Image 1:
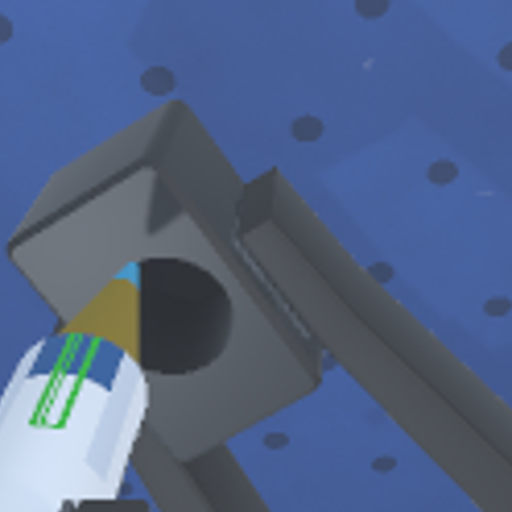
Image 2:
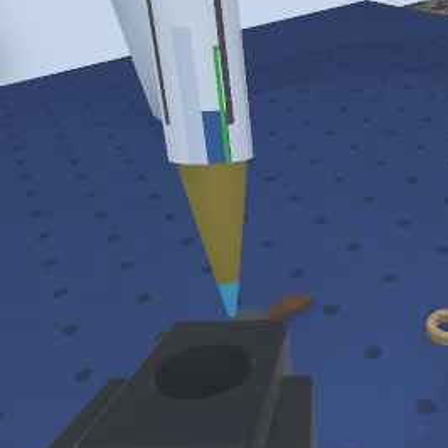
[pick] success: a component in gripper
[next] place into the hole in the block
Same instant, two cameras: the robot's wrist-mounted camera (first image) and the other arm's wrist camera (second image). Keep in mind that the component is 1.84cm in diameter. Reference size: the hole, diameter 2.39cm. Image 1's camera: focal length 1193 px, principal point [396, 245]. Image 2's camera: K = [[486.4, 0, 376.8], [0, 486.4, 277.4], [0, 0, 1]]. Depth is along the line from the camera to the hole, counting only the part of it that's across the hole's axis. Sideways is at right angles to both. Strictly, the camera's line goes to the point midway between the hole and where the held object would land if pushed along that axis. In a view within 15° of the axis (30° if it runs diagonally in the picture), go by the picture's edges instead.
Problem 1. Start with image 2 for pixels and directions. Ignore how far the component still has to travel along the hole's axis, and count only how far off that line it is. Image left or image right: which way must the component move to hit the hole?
Image left
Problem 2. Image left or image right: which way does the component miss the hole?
Image right
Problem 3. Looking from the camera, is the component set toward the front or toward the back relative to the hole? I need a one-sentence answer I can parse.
It is set toward the back.
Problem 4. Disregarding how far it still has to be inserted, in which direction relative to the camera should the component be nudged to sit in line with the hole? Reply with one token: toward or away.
toward
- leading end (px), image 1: [132, 266]
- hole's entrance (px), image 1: [168, 317]
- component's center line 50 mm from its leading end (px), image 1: [64, 430]
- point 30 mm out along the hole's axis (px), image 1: [139, 407]
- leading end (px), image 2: [232, 315]
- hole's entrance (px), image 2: [204, 369]
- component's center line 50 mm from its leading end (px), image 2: [206, 112]
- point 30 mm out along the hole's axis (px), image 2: [185, 250]
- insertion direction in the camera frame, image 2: [0.00, 0.93, 0.38]
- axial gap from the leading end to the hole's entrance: 7.4 mm
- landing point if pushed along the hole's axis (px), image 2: [235, 340]
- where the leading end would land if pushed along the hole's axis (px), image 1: [140, 248]
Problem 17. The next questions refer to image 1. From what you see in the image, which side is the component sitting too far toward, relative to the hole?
The left
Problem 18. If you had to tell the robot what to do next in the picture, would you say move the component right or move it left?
I'd say move it right.
